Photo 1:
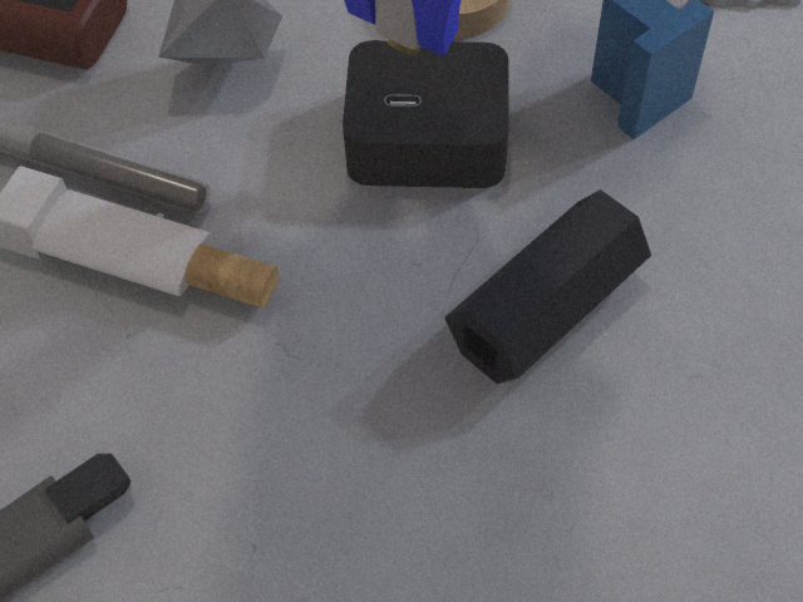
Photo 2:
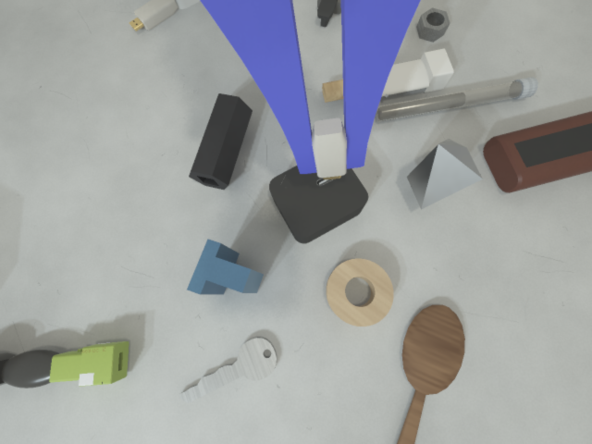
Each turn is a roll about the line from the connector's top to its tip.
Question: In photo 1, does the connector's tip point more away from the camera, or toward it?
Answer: Away

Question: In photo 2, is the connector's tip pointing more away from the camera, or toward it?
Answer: Away

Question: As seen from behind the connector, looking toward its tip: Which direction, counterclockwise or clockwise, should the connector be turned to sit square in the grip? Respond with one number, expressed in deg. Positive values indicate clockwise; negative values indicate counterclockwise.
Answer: 0.0
